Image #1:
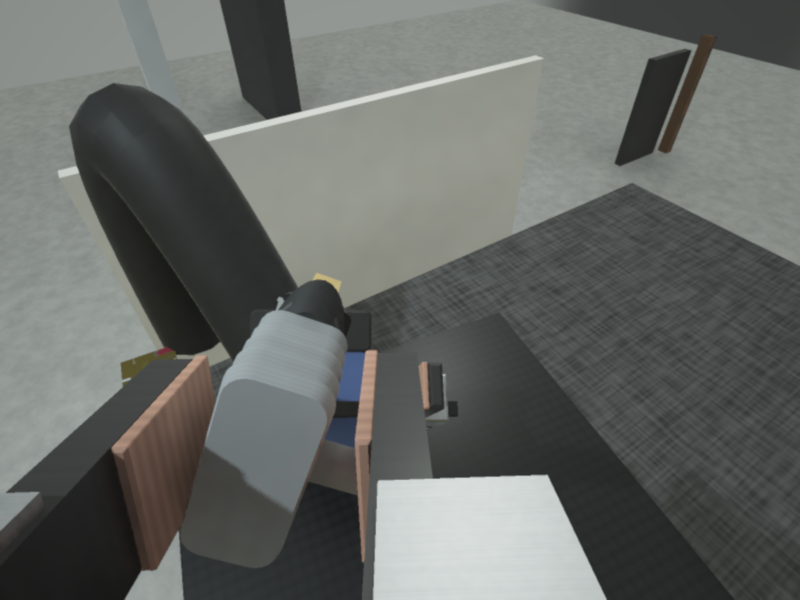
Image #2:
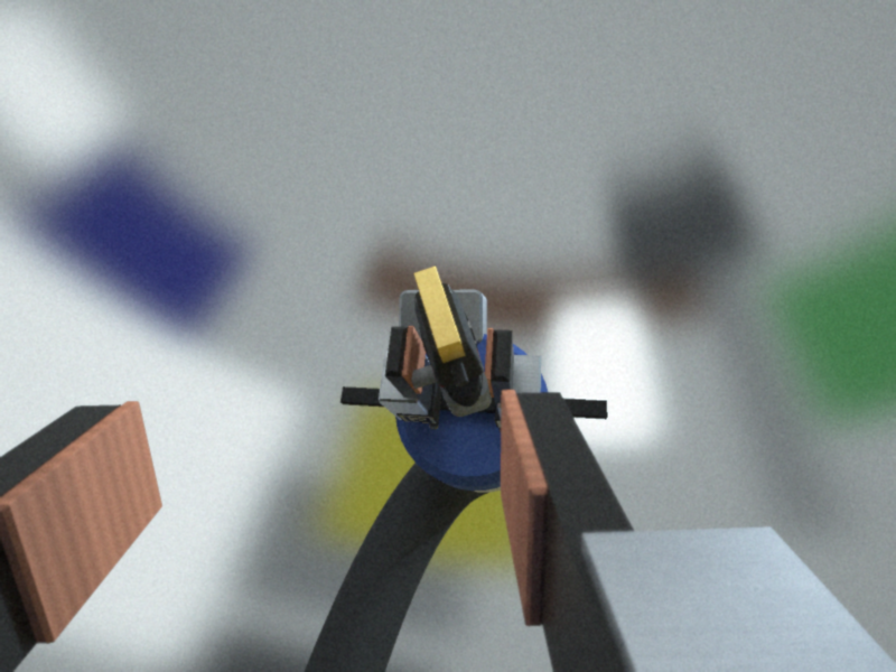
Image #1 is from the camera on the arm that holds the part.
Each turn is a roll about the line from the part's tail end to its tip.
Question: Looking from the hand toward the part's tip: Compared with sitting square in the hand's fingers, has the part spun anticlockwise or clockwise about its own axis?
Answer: clockwise

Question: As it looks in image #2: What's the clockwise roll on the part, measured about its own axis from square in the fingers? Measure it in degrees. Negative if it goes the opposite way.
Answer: -22.0

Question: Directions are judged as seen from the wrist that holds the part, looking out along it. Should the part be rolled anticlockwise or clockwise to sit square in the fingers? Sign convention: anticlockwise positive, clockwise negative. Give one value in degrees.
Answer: 22.0
